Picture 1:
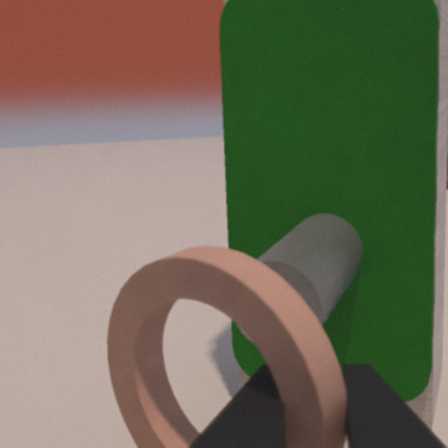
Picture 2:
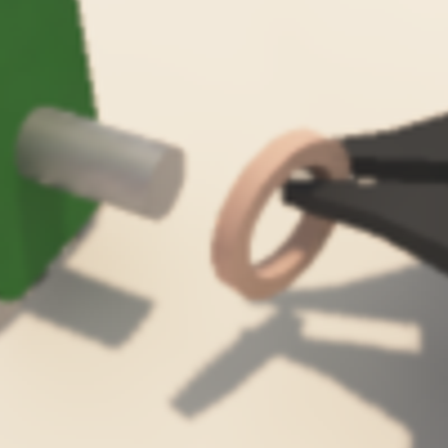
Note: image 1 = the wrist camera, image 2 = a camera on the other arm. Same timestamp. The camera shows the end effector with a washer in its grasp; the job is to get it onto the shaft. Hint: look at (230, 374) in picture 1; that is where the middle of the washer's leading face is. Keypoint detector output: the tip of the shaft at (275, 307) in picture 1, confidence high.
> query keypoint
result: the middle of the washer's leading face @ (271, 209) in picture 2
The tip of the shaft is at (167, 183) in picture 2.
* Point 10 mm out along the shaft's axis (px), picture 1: (257, 328)
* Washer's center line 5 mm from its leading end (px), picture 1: (209, 389)
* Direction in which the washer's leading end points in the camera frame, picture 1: [0.54, -0.17, 0.82]
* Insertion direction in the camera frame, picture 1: [0.30, -0.17, 0.94]
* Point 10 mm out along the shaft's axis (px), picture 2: (202, 195)
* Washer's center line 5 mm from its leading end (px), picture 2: (287, 218)
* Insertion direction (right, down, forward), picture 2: [-0.84, -0.27, 0.47]
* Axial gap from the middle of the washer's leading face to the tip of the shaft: 27 mm
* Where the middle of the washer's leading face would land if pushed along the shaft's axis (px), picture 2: (171, 177)
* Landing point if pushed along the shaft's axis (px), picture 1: (286, 308)
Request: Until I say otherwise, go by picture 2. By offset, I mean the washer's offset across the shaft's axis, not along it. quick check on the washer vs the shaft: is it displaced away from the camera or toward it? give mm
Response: away from the camera, 1 mm
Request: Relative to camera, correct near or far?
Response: Near
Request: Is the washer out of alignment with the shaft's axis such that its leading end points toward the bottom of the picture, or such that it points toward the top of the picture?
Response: Up
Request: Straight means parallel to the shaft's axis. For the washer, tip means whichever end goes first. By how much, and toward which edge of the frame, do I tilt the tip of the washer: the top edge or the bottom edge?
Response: 12° toward the bottom edge
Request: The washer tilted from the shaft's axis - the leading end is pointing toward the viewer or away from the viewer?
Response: Away
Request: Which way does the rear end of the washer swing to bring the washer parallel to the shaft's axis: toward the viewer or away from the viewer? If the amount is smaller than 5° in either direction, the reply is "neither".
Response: Away
